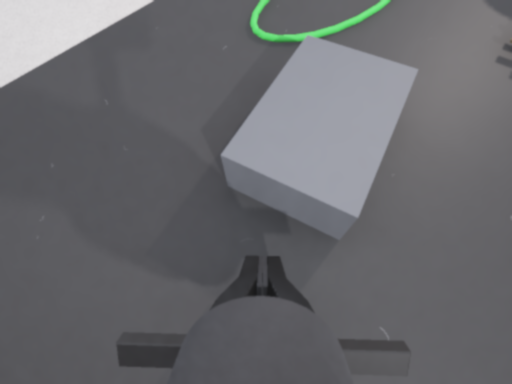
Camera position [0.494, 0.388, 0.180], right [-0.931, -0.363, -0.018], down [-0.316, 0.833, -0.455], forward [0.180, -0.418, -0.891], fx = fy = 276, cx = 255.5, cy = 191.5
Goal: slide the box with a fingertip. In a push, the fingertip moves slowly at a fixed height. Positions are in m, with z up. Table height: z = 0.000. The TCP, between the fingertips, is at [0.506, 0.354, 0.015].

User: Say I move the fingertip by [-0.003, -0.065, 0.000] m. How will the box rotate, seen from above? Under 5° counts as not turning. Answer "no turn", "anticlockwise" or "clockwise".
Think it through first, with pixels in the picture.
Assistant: The push goes from [262, 265] to [300, 177].
In the picture, it goes mostly up.
The center of mass is at [322, 128]. Projected to the push's height, it's at [320, 132].
The push's line passes through the center of mass.
Pushing up, through the center of mass, slides it with almost no turn.
Answer: no turn
